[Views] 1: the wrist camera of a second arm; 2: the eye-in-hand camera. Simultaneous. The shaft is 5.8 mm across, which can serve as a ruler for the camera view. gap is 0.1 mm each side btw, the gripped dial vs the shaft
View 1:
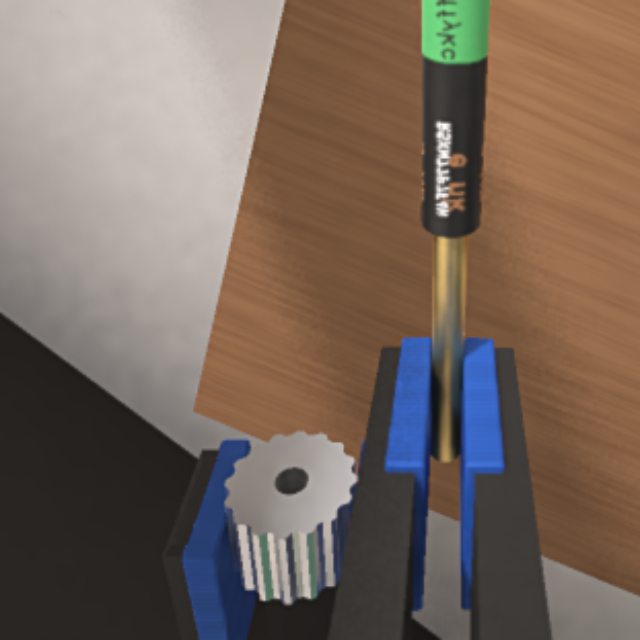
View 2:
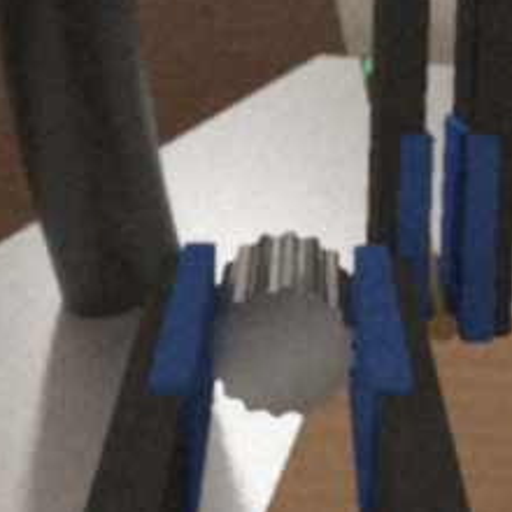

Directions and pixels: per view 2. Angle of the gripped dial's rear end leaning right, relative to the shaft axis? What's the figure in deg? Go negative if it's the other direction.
-1
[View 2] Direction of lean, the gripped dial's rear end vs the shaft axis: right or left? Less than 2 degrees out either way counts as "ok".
ok
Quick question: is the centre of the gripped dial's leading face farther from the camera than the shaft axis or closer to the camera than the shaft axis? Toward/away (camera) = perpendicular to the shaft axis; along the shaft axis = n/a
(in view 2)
closer
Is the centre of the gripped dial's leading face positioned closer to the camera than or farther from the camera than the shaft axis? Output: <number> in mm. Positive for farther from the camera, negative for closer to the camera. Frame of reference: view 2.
-11.1
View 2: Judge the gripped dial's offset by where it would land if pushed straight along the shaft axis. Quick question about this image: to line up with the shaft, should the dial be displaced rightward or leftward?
It should be displaced rightward.
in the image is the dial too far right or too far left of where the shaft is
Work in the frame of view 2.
too far left
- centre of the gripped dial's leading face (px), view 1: (291, 480)
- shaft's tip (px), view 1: (445, 450)
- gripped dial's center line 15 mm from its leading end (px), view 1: (296, 535)
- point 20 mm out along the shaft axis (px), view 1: (443, 519)
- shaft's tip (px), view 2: (442, 327)
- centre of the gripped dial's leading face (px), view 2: (285, 291)
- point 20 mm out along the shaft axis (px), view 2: (461, 403)
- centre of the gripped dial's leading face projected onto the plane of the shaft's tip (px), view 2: (285, 290)
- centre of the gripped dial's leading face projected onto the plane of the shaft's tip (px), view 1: (291, 479)
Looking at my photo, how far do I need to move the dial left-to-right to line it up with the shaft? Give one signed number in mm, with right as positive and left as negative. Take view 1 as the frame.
+28.9 mm
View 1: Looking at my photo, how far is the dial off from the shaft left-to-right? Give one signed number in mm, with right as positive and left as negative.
-28.9 mm
